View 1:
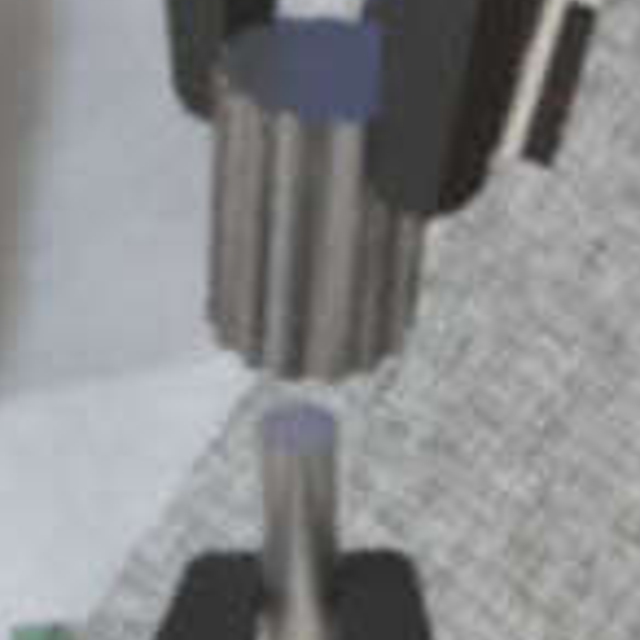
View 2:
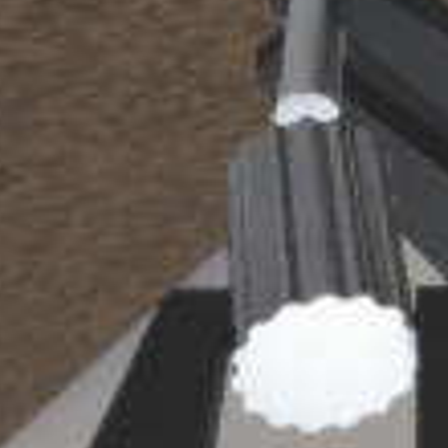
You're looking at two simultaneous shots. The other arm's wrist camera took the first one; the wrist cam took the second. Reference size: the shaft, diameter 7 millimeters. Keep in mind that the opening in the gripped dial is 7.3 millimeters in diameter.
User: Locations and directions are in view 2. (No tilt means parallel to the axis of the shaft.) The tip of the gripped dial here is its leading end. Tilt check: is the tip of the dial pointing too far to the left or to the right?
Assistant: left

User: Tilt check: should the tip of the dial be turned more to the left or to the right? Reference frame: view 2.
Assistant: right

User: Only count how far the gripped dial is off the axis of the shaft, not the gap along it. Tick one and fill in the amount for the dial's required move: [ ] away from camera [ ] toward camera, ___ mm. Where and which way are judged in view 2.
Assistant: Away from camera, 1.1 mm
